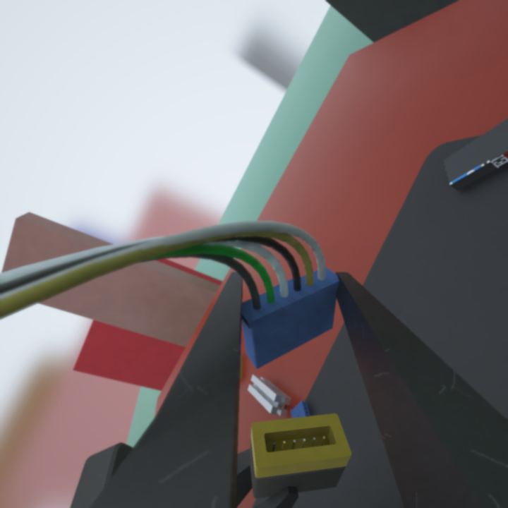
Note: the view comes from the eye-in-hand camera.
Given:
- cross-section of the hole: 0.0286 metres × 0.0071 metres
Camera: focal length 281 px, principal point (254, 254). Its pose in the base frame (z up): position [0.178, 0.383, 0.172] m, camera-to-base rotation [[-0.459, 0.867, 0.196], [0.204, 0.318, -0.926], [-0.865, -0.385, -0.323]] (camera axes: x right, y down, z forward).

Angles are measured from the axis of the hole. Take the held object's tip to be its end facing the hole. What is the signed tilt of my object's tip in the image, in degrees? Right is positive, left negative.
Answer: 5°
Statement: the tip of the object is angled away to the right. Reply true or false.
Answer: true
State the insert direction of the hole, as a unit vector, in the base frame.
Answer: [0.85, -0.23, -0.47]
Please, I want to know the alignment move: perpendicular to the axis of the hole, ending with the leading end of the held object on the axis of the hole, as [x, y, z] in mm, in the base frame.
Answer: [-3.2, 4.3, -7.9]
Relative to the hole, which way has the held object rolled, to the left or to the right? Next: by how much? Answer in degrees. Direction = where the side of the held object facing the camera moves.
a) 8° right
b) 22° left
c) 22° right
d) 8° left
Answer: c
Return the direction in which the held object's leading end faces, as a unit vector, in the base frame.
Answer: [0.79, -0.24, -0.56]
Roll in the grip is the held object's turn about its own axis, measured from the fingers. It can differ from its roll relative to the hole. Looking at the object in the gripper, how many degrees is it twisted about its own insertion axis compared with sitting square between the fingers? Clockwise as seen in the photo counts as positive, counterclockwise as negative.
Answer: -28°
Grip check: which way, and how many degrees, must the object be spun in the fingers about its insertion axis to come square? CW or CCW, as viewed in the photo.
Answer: CW 28°
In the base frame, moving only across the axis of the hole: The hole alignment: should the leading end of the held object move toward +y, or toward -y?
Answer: +y
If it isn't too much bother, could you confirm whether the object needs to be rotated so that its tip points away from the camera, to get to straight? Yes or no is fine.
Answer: No
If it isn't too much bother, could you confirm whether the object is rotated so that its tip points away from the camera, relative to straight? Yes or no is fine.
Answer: Yes
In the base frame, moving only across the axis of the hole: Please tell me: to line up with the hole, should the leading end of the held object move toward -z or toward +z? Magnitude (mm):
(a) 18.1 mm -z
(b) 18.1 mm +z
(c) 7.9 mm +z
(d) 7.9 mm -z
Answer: d
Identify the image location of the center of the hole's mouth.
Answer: (299, 438)
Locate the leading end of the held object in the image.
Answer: (290, 340)
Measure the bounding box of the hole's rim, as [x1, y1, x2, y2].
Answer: [263, 425, 336, 452]
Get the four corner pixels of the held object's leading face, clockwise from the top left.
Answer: (245, 353), (319, 315), (333, 328), (256, 370)
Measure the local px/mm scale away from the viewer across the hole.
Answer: 2.6
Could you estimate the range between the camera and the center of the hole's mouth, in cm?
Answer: 13.8 cm
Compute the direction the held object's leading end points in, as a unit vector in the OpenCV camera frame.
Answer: [0.07, 0.83, 0.56]
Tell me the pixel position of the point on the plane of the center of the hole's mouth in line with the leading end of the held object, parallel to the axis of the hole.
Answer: (276, 431)
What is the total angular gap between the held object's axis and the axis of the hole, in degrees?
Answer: 6°
